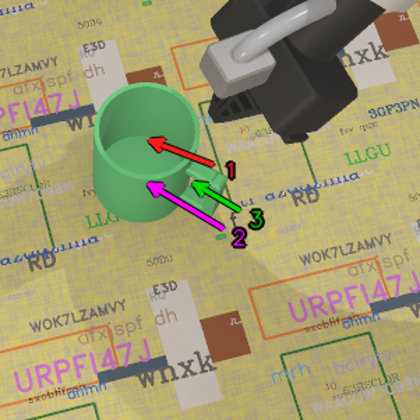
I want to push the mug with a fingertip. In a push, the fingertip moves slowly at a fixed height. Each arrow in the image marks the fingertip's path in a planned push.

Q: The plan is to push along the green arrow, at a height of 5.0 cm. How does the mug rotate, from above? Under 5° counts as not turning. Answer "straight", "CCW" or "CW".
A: straight
